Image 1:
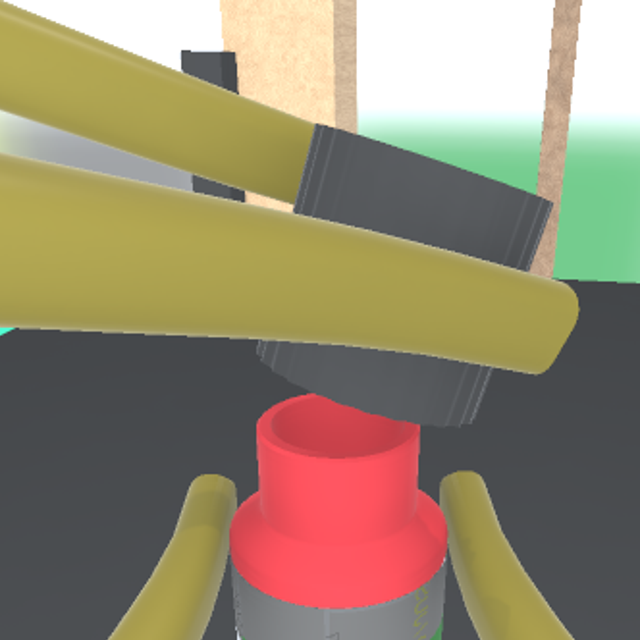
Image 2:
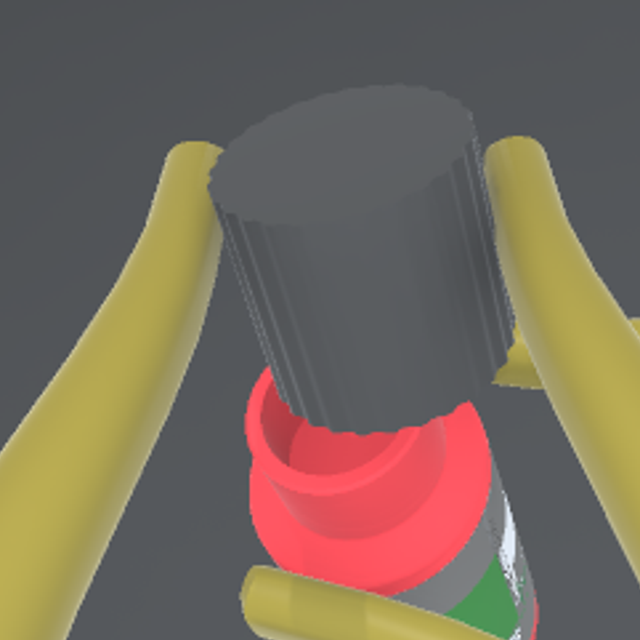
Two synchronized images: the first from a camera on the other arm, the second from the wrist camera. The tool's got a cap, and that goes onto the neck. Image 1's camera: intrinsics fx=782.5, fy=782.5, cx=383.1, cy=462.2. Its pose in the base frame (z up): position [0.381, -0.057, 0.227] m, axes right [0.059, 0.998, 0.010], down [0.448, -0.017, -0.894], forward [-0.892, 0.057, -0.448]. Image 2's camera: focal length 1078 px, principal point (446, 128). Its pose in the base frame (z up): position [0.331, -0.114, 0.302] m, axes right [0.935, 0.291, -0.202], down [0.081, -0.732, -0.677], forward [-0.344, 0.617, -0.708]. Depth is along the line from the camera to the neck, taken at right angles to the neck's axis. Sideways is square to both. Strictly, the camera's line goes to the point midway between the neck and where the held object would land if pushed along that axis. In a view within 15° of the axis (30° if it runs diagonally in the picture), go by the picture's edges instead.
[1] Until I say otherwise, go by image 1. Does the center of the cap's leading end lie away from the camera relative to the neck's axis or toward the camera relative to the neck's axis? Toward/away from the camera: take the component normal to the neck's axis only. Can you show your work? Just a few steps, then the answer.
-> Image 1: leading end at (367, 380), neck at (338, 422)
Image 2: leading end at (394, 345), neck at (335, 402)
Let g be the gap along the axis, d the offset away from image 1's camera, and s the offset to the right in image 1
s ≈ 4.2 mm
In image 1 it looks 5.6 mm out along the axis: 0.91 g + 0.42 d - 0.01 s = 5.6
In image 2 it looks 9.6 mm across the axis (right is positive): -0.7 d + 0.72 s = 9.6
Solving: g = 10.5 mm, d = -9.4 mm
=> Toward
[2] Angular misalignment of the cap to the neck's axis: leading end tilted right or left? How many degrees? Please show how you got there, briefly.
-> Leading end at (367, 380)
20 mm back along its center line: (413, 233)
If it were straight, that would be at (369, 228)
The difference has a component of 45.5 px right
At about 7.99 px/mm, that's 45.5 / 7.99 = 5.7 mm
Its back end leans asin(5.7 / 20) = 17° that way, so its leading end points left
=> 17 deg left
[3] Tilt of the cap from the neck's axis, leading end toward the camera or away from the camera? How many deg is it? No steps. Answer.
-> 7 deg toward
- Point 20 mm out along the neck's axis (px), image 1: (337, 292)
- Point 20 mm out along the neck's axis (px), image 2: (293, 318)
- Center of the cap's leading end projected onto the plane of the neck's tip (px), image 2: (411, 388)
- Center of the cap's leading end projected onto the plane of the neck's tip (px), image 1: (367, 450)
